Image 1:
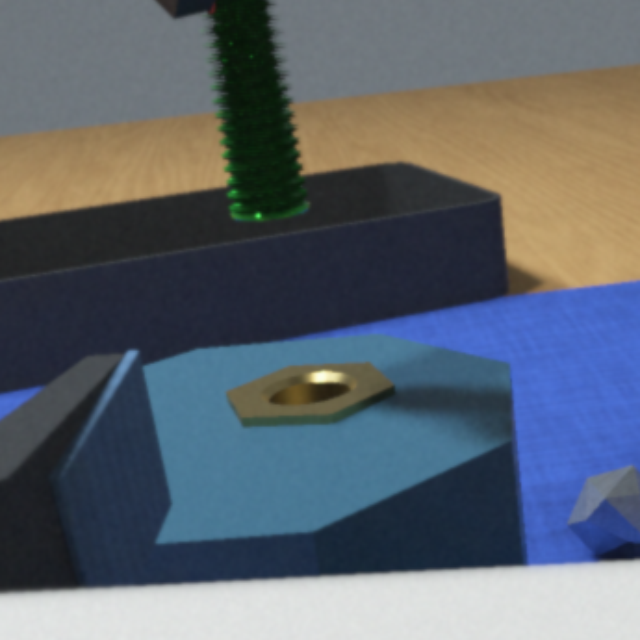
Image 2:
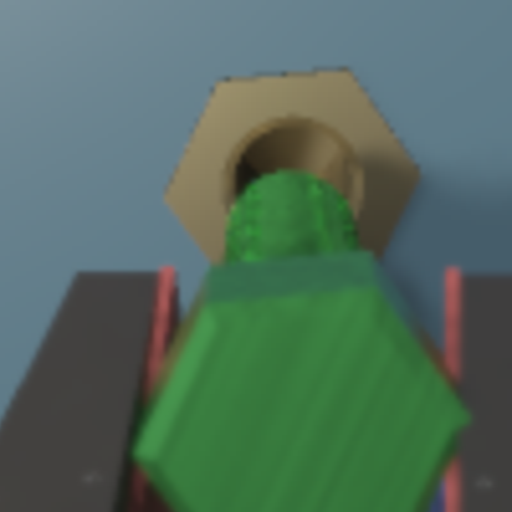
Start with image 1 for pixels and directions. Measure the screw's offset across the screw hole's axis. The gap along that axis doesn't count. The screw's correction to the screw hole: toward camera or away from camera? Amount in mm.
Toward camera, 1.0 mm.
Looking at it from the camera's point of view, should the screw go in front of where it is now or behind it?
front
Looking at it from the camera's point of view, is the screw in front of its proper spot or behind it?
behind
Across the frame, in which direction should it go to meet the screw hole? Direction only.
right
